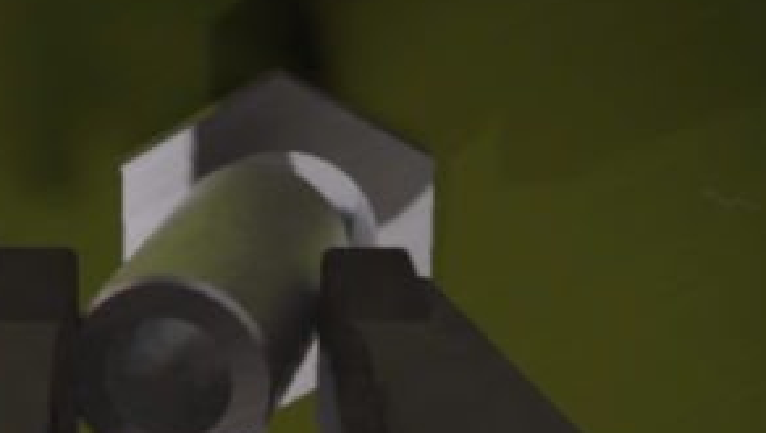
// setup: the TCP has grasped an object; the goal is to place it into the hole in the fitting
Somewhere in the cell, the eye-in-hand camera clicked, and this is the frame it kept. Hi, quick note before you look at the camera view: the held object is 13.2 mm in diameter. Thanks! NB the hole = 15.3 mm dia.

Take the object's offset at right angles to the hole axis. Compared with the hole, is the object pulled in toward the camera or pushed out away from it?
Pulled in
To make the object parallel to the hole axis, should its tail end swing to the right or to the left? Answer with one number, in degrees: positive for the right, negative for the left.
+16
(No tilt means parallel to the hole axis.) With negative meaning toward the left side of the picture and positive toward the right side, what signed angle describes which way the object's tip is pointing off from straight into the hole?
+16°
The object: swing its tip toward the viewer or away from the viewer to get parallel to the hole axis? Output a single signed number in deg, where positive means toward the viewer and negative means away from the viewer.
+4
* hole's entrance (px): (277, 247)
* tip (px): (258, 252)
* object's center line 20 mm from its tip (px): (185, 354)
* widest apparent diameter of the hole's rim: 201 px
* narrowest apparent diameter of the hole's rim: 186 px
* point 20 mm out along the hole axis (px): (299, 350)
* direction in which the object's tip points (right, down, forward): [0.28, -0.34, 0.90]
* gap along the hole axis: 9.7 mm
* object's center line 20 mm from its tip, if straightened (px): (278, 365)
